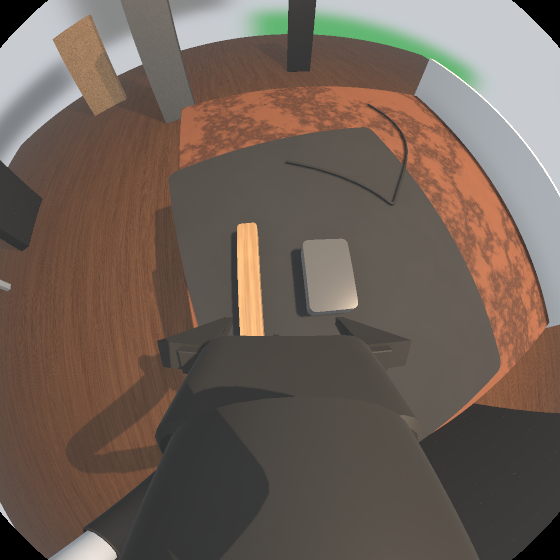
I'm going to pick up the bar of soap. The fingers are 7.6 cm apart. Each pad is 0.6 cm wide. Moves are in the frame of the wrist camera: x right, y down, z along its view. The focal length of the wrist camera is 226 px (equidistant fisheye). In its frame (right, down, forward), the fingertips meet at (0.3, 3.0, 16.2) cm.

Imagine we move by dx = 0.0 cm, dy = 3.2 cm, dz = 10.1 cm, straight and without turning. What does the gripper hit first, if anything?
The hammer

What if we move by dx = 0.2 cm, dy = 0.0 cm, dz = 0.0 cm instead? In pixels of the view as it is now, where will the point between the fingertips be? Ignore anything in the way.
(286, 321)

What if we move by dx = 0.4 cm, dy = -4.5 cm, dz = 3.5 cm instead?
(287, 262)
